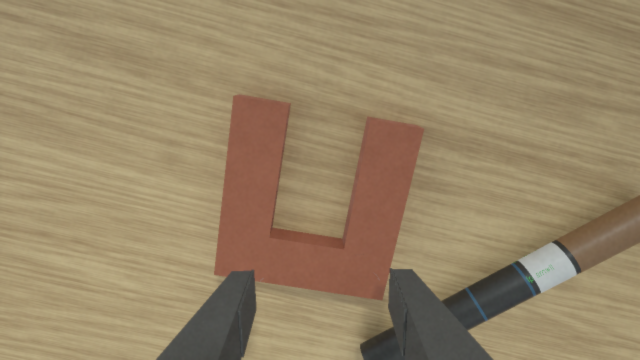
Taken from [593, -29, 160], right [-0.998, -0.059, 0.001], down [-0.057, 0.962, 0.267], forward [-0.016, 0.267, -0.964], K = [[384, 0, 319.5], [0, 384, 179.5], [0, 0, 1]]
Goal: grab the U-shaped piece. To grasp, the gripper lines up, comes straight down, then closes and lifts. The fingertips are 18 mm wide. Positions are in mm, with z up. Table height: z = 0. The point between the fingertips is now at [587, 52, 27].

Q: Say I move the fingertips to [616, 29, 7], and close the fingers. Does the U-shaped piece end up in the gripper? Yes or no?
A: Yes

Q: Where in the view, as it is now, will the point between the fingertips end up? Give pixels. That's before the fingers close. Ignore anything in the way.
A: [256, 211]

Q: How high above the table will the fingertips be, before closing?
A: 7 mm

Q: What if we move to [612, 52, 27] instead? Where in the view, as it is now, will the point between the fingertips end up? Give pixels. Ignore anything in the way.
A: [259, 285]

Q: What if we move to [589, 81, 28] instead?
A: [312, 354]

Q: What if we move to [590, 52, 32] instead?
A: [314, 295]

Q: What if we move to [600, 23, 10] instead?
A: [295, 202]
